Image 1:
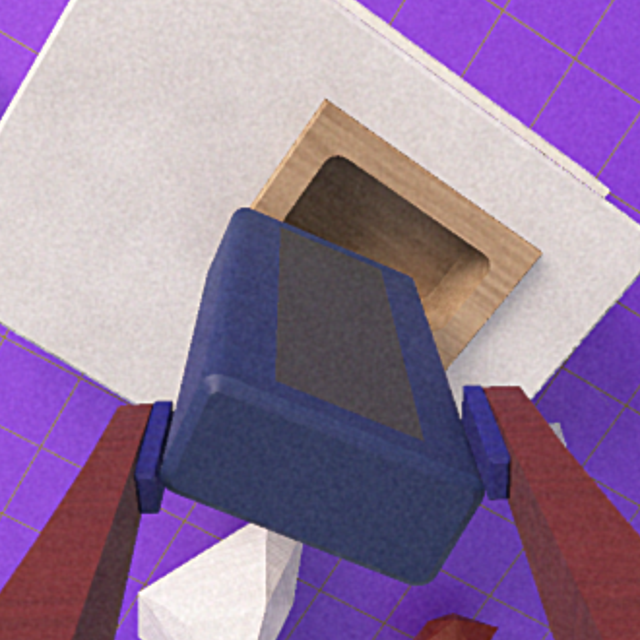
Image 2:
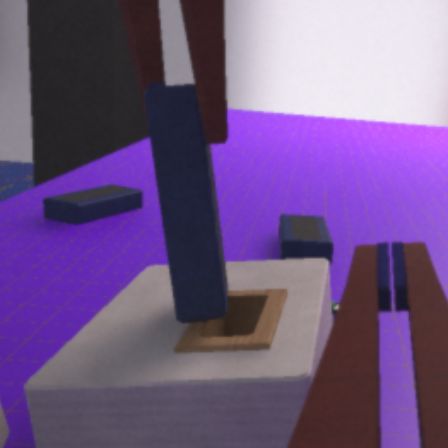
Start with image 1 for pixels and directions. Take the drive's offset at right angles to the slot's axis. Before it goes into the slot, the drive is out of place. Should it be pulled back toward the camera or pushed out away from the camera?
Pulled back
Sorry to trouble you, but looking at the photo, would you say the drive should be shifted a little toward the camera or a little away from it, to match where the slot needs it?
toward
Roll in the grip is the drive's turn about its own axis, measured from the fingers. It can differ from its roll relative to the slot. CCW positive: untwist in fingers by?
+27°
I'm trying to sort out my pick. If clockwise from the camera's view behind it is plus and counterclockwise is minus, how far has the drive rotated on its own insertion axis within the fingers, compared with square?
27°
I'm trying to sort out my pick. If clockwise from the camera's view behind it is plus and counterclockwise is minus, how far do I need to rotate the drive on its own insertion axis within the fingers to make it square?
-27°
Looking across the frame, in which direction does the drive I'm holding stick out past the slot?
To the left.
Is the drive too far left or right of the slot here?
left
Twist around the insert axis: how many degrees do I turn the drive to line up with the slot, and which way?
11°, clockwise
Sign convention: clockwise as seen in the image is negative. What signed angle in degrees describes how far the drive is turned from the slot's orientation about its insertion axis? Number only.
11
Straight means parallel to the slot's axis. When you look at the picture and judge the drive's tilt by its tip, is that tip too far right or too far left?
The tip is too far right.
